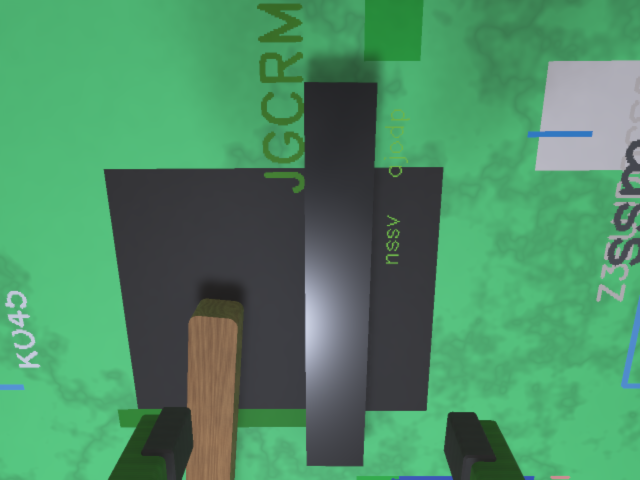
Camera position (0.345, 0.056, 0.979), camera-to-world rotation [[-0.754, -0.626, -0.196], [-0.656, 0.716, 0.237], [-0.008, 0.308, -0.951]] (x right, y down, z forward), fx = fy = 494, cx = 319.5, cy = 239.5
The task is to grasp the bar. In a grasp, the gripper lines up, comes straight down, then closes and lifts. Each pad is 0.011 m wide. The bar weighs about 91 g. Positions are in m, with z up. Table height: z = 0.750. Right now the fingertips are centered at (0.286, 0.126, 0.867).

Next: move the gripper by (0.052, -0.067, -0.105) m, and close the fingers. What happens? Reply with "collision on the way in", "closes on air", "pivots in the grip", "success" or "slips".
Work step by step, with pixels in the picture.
Open fingertips: (251, 93) and (414, 95)
Their height above the table: 0.012 m
Way in: clear.
The fingers overlap it by 0.005 m from their tips.
Width at the pads: 0.029 m
Once gripped, the pads press on it head-on.
Weight: about 91 g
Center of mass: (336, 291), 0.093 m horizontally from the middle of where it's gripped
The pads can hold that.
Answer: success

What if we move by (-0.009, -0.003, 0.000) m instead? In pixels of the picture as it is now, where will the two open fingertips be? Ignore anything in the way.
(223, 439) and (474, 443)

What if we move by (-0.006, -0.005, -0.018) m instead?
(231, 390) and (455, 394)

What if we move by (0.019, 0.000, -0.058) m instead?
(190, 296) and (373, 299)

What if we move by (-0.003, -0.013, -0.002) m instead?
(231, 399) and (484, 403)

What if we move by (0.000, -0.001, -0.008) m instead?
(200, 408) and (440, 412)
